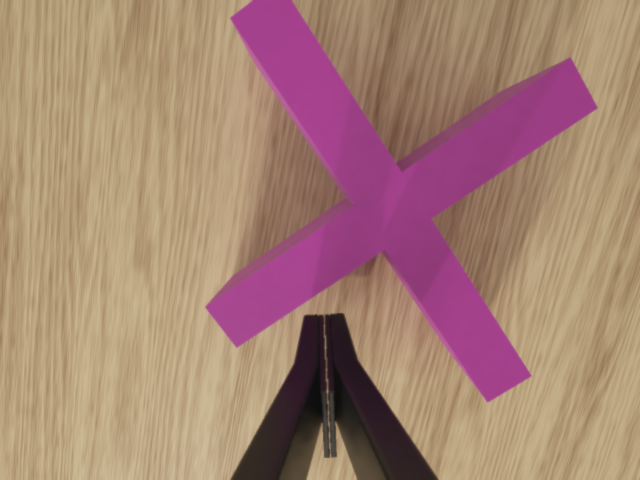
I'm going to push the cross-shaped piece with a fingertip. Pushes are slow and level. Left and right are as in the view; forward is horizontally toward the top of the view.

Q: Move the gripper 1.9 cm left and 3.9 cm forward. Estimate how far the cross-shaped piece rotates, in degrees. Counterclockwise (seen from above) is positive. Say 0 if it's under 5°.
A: -29
